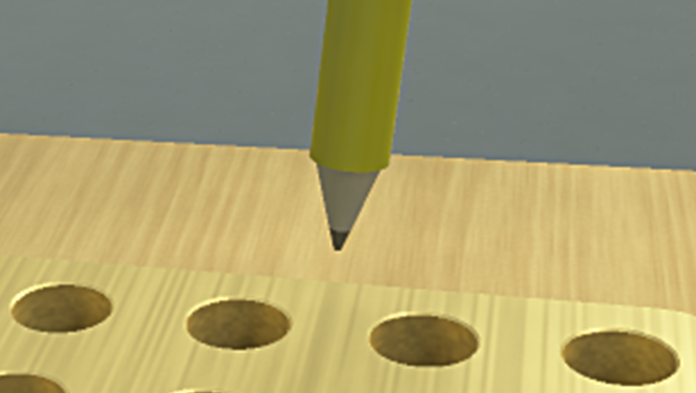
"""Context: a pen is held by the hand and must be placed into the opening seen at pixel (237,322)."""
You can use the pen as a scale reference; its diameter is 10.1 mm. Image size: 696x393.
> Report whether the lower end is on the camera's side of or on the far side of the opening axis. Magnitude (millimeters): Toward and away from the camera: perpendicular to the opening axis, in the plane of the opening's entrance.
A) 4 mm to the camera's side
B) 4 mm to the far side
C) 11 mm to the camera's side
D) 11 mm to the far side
D

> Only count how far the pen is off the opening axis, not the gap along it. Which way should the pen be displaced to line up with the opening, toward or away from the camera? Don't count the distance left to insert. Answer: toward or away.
toward

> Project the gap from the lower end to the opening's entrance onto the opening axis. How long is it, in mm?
5 mm

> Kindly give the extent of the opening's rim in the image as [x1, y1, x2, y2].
[186, 297, 289, 348]

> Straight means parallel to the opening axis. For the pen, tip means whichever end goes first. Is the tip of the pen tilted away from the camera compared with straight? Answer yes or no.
no

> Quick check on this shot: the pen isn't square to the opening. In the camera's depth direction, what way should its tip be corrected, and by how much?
Away from the camera, 6°

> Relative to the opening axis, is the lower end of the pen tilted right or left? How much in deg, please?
left, 5°

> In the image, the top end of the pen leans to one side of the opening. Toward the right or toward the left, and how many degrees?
Toward the right, 5°

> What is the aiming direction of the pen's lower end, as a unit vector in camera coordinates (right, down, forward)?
[-0.05, 0.92, 0.38]

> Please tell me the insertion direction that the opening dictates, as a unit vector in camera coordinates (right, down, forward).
[0.05, 0.88, 0.47]

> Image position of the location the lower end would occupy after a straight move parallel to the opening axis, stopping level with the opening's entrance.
(336, 282)

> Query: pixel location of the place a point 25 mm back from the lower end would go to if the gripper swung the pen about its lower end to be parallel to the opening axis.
(343, 68)

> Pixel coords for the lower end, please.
(337, 249)

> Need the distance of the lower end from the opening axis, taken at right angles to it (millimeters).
16 mm
